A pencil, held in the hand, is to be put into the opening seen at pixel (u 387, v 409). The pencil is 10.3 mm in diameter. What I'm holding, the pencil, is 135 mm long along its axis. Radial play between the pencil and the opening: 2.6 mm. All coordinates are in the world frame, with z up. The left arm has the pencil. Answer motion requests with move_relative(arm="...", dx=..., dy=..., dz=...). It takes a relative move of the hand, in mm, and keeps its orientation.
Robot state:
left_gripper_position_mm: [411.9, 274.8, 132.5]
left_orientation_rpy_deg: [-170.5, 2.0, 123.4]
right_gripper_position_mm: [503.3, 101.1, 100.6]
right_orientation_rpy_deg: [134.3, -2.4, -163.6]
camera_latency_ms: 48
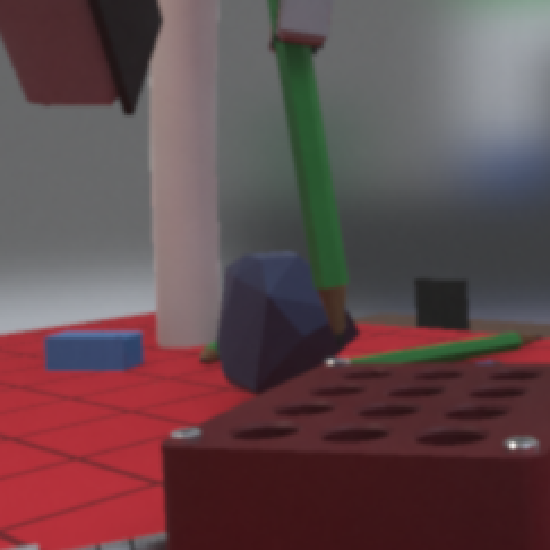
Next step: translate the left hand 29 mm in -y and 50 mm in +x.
move_relative(arm="left", dx=50.0, dy=-29.0, dz=0.0)
